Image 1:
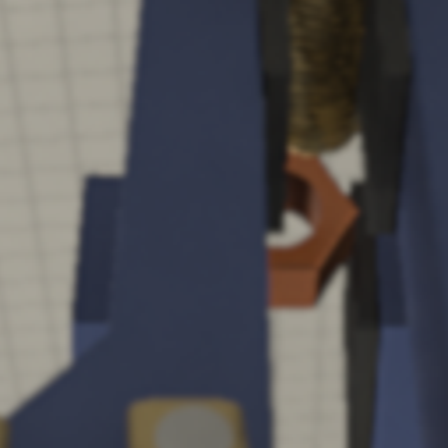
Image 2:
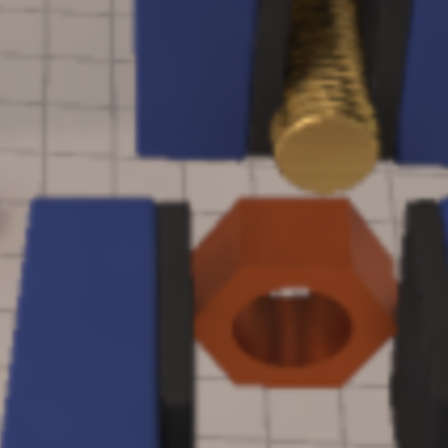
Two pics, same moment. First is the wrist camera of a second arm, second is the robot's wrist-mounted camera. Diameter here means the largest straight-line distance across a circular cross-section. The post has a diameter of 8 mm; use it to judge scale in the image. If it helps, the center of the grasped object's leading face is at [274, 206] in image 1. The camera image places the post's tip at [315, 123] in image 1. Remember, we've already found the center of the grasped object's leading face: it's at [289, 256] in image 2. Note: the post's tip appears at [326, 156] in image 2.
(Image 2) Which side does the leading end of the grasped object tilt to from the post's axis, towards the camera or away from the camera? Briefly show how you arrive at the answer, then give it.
Leading end at [289, 256]
10 mm back along its center line: [294, 365]
If it were straight, that would be at [294, 355]
The difference has a component of 9.6 px away from the camera
At about 10.42 px/mm, that's 9.6 / 10.42 = 0.9 mm
Its back end leans asin(0.9 / 10) = 5° that way, so its leading end points towards the camera
So: Towards

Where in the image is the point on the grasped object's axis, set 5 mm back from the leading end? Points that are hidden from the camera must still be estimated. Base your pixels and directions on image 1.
[273, 237]

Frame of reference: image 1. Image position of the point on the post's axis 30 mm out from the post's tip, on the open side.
[301, 334]

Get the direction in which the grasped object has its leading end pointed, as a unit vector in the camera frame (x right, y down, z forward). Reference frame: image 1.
[-0.01, -0.65, -0.76]

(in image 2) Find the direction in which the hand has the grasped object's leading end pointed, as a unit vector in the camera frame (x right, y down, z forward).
[0.03, -0.74, 0.67]

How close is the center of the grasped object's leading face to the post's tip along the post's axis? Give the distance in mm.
11.0 mm

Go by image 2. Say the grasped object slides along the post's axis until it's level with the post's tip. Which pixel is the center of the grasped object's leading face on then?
[284, 155]

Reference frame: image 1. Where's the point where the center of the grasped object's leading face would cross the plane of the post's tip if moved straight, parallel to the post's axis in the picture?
[278, 123]
